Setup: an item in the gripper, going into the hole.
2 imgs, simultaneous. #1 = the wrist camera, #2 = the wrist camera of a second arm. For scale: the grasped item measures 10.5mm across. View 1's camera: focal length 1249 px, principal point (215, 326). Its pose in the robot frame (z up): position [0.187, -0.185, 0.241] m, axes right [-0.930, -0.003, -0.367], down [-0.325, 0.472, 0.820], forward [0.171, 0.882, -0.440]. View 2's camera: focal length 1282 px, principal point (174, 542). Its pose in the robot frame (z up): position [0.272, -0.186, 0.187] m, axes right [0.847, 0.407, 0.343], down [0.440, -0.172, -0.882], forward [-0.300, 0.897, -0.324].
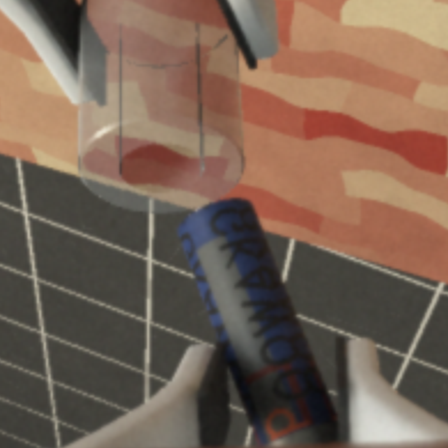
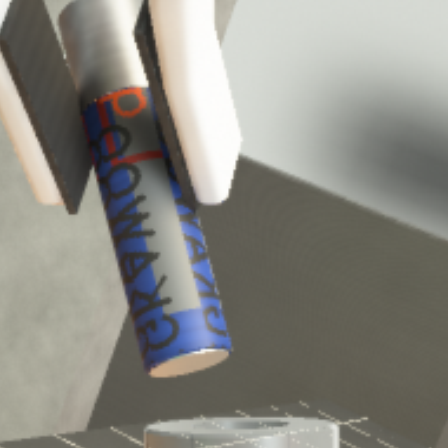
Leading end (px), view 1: (214, 216)
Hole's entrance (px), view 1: (161, 168)
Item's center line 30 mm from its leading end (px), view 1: (296, 427)
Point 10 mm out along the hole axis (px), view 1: (162, 233)
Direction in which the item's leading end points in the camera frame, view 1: [-0.33, -0.89, 0.31]
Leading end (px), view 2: (189, 364)
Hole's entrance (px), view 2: (240, 424)
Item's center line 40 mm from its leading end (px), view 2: (107, 41)
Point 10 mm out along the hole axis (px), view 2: (238, 335)
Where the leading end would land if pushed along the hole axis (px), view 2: (190, 422)
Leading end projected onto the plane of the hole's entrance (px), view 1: (212, 173)

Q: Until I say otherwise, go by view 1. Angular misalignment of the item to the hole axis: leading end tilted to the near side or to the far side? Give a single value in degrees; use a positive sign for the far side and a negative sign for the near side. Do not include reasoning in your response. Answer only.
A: -9

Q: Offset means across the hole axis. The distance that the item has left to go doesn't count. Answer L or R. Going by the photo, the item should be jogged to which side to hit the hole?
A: L

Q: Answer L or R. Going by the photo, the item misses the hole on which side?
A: R

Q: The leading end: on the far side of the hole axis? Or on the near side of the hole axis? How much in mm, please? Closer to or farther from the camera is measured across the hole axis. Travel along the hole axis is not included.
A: Far side, 1.5 mm

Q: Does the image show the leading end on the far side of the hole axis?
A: Yes

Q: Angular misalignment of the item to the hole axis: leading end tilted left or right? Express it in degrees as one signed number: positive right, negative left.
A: -18
